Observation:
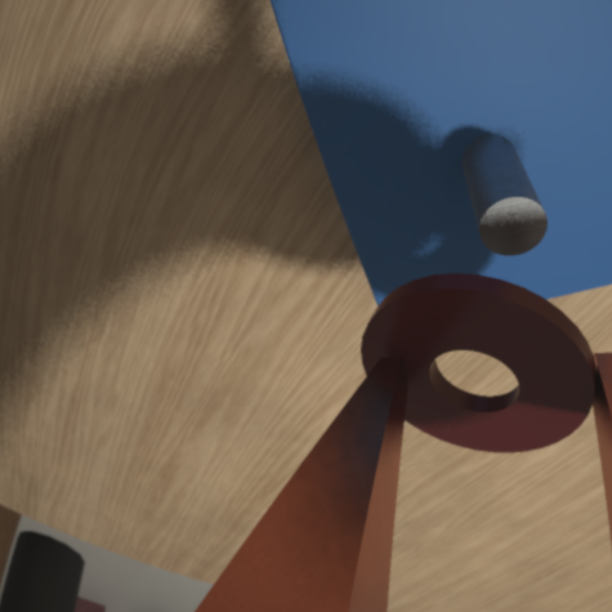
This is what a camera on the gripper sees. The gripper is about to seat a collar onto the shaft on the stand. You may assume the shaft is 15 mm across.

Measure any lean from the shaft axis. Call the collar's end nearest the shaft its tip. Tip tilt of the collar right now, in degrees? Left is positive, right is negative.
-20°
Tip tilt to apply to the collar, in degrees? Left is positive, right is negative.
+20°
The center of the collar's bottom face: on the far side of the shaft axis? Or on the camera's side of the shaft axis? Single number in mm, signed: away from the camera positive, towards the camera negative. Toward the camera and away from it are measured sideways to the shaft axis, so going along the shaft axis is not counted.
22
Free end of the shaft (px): [513, 227]
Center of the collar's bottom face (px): [478, 366]
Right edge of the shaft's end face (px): [547, 219]
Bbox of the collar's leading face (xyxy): [369, 273, 595, 436]
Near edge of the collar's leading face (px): [452, 272]
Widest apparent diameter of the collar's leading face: 232 px
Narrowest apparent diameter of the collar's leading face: 156 px
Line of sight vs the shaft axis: 34°
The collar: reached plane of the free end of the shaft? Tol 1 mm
No
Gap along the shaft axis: 17 mm
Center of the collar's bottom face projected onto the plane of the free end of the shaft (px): [469, 316]
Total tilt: 21°
